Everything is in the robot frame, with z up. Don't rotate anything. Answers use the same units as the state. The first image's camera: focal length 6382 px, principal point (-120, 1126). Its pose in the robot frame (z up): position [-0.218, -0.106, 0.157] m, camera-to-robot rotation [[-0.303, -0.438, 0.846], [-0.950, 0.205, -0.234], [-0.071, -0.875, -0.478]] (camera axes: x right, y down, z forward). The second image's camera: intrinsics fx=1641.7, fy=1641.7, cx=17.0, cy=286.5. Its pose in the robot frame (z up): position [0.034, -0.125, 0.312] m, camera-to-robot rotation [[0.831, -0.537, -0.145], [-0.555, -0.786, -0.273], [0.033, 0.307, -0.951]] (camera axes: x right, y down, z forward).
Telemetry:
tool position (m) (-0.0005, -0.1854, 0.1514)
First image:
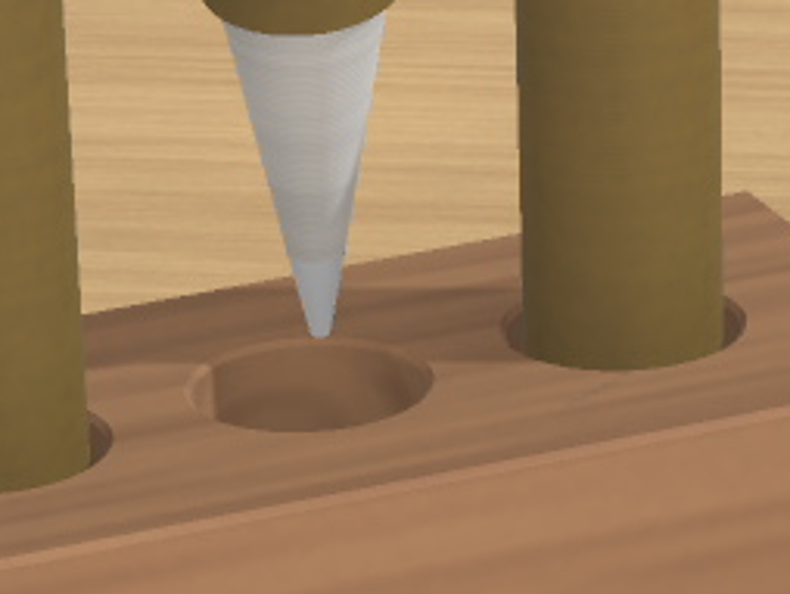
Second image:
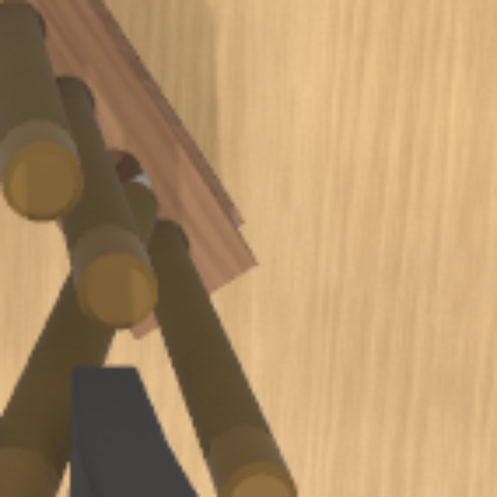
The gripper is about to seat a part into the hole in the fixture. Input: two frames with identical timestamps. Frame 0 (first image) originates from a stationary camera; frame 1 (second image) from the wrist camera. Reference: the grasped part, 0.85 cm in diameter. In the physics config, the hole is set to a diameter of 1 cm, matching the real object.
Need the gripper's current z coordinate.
0.1514 m
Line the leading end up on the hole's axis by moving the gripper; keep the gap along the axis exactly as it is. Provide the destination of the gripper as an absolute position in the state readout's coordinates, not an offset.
(-0.0052, -0.1831, 0.1514)
